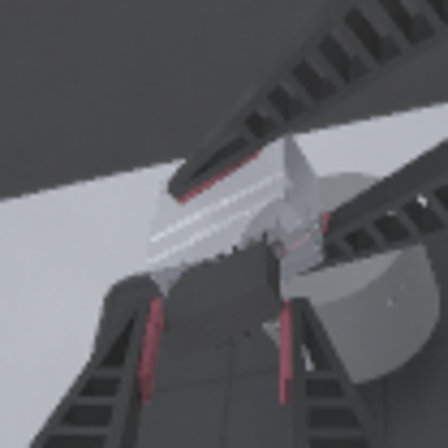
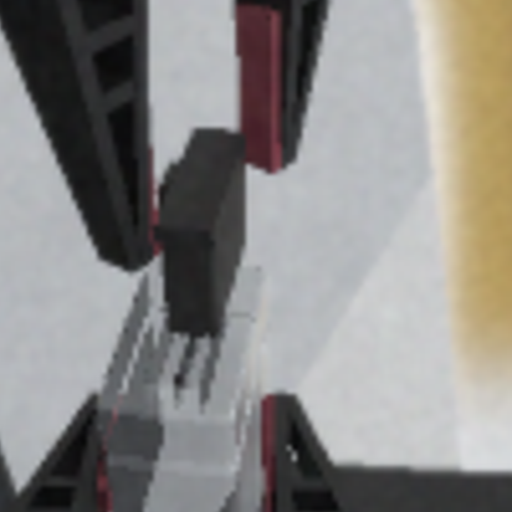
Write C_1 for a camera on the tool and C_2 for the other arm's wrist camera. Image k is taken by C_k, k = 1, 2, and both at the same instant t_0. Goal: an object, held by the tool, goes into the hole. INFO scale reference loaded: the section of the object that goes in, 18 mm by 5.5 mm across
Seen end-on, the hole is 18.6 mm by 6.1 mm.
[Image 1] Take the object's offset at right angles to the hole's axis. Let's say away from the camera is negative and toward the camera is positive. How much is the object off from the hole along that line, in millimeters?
+2.7 mm
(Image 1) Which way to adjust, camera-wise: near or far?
Far.
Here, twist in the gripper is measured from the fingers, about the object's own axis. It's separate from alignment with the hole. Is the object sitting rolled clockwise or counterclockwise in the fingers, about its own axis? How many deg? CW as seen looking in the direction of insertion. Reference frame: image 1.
29 degrees counterclockwise
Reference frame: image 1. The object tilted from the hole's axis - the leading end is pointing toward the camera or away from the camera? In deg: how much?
0 degrees
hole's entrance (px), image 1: (233, 264)
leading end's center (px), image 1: (224, 273)
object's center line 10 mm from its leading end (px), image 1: (221, 308)
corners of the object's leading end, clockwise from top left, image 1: (168, 283), (264, 237), (281, 263), (185, 307)
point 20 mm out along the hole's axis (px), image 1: (229, 334)
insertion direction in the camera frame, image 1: [0.01, -0.50, 0.86]
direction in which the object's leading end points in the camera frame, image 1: [0.01, -0.50, 0.86]
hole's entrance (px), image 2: (186, 332)
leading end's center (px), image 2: (209, 285)
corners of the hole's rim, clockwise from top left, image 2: (176, 281), (226, 285), (197, 388), (142, 384)
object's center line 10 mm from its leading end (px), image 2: (204, 208)
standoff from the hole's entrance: 7.3 mm
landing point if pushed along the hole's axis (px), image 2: (212, 336)
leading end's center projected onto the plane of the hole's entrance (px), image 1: (226, 249)
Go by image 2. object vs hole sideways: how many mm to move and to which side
2.9 mm, left
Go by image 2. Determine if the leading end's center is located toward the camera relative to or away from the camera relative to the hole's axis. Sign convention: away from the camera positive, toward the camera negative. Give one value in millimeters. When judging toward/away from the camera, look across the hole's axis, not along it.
-1.1
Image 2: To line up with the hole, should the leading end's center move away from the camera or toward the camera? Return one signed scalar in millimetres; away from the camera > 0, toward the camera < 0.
1.1
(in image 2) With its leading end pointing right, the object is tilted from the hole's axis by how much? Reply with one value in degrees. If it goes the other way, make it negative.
0
